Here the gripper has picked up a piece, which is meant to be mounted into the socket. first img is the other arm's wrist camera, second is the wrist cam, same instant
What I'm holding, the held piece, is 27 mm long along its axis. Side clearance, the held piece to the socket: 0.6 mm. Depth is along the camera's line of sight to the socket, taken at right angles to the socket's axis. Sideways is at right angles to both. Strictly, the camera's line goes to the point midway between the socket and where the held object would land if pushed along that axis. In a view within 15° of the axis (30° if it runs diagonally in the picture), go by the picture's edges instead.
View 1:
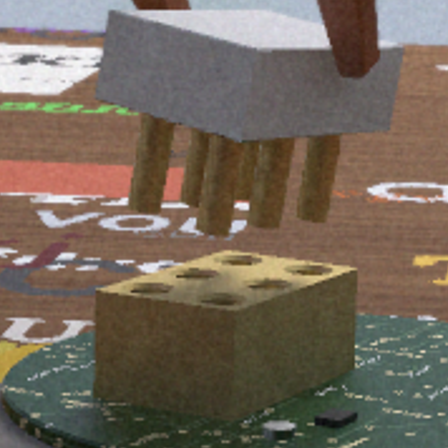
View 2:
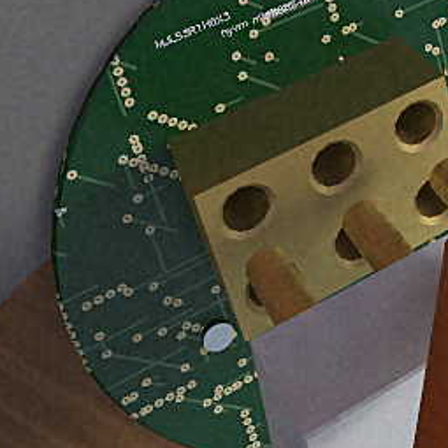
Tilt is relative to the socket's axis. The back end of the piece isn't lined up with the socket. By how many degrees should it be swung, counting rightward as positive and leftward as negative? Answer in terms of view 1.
-8°

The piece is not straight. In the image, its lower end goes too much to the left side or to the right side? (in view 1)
left

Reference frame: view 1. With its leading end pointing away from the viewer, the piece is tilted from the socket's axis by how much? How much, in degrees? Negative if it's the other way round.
1

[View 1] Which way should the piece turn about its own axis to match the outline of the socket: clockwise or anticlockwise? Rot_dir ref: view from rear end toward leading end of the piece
Anticlockwise

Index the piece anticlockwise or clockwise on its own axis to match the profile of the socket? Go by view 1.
Anticlockwise
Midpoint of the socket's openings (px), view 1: (230, 278)
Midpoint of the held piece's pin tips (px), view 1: (229, 214)
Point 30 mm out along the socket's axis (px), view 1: (235, 71)
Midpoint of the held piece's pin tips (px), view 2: (365, 255)
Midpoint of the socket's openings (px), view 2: (347, 205)
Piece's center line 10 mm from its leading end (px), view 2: (406, 309)
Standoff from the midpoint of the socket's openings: 10 mm
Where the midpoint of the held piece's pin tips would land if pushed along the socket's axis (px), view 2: (337, 214)
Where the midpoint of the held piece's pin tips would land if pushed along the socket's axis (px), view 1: (227, 281)
